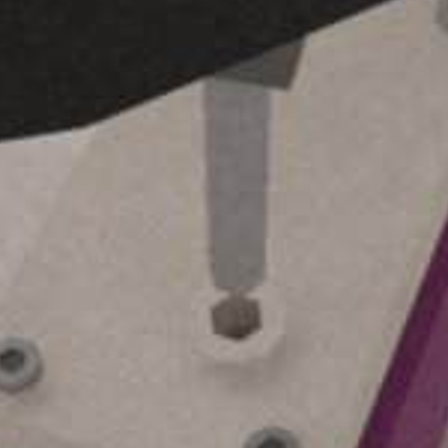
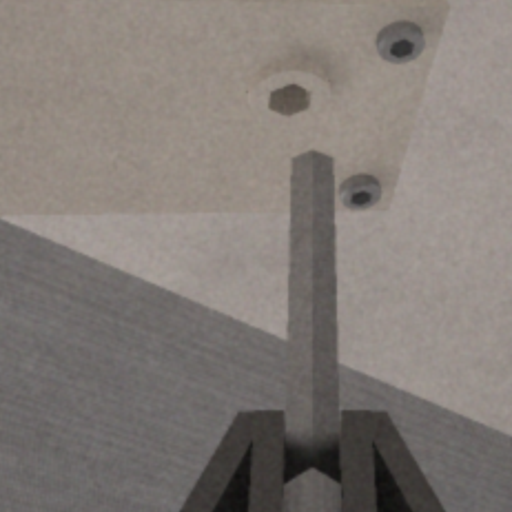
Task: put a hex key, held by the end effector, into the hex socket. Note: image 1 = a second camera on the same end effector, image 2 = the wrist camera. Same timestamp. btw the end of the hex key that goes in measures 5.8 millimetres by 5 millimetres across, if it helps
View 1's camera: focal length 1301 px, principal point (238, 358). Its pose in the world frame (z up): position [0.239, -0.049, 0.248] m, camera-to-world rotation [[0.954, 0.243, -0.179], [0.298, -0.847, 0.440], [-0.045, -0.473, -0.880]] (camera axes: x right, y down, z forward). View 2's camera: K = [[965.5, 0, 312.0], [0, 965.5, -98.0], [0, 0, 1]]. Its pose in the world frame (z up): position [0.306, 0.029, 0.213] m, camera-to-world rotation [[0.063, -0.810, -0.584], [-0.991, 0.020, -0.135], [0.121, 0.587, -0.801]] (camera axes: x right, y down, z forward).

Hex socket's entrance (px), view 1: (236, 317)
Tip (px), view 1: (236, 276)
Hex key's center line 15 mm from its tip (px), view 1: (236, 172)
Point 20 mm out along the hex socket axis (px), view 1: (226, 210)
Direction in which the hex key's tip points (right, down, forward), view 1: [0.00, 0.57, 0.82]
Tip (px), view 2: (312, 163)
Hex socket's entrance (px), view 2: (290, 100)
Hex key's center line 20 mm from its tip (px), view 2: (312, 319)
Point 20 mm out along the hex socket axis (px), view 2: (308, 233)
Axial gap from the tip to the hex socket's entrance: 11.1 mm
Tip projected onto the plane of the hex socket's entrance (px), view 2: (302, 94)
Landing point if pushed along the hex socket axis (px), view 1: (241, 331)
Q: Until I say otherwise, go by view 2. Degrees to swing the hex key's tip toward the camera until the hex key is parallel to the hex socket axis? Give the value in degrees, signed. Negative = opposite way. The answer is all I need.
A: 2
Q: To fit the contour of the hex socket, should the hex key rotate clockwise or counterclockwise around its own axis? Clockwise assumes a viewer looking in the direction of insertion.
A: Clockwise
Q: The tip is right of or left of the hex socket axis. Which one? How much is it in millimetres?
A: 1.6 mm right
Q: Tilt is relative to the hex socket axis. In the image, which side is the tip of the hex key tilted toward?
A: Right
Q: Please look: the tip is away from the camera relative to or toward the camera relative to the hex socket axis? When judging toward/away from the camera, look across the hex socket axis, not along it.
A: Toward
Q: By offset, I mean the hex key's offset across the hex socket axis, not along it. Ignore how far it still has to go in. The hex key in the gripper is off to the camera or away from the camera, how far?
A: To the camera, 0.8 mm.
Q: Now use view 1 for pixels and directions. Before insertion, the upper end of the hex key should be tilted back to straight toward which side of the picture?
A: Left
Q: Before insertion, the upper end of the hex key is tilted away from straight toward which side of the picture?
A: Right
